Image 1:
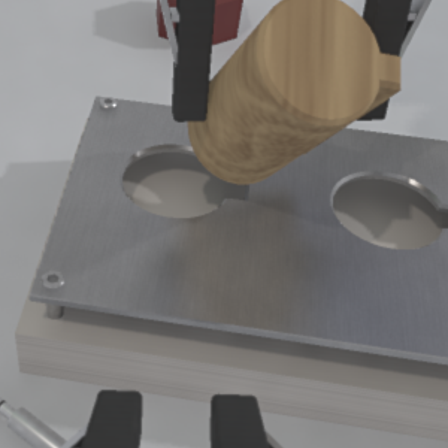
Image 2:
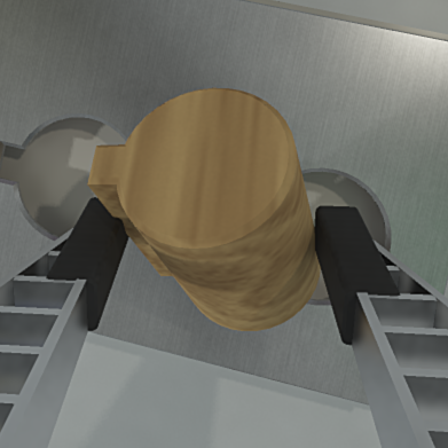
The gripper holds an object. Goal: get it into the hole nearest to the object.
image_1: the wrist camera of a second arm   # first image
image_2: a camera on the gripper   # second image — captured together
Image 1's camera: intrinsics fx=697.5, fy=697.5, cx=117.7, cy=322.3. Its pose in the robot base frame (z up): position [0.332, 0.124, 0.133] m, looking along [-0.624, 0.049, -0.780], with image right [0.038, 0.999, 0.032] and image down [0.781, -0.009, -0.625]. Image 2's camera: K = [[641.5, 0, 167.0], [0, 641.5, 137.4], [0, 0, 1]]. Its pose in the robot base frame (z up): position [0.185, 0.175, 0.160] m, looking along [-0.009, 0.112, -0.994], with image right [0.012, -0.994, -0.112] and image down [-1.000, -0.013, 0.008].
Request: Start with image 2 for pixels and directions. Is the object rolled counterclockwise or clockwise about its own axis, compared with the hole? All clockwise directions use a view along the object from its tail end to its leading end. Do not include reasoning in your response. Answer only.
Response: counterclockwise

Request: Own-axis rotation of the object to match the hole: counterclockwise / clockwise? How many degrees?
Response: clockwise, 11°

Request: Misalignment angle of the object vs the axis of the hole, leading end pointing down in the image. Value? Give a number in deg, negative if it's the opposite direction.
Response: 32

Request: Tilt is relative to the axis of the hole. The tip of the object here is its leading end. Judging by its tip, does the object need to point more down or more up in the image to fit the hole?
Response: up

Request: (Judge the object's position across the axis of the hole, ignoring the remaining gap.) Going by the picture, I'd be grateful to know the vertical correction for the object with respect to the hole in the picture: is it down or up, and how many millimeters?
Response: Up, 4.6 mm

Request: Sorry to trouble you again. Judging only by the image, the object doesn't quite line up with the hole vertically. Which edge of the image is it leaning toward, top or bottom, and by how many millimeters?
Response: Bottom, 4.6 mm

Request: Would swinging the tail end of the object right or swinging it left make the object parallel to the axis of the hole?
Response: right

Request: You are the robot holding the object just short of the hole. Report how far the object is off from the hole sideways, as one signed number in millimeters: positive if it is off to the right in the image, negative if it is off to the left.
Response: -18.3 mm

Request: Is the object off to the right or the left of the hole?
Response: It's off to the left.
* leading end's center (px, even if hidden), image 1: (237, 132)
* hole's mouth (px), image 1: (175, 179)
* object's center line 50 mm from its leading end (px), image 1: (322, 57)
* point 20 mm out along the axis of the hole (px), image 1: (182, 126)
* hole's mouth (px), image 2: (320, 236)
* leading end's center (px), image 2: (250, 263)
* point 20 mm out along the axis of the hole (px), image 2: (331, 250)
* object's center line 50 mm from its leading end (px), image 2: (202, 160)
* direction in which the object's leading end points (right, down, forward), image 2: [0.28, 0.53, 0.80]
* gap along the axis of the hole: 14.4 mm
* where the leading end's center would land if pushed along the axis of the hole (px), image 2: (250, 252)
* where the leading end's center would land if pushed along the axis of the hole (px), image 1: (230, 169)
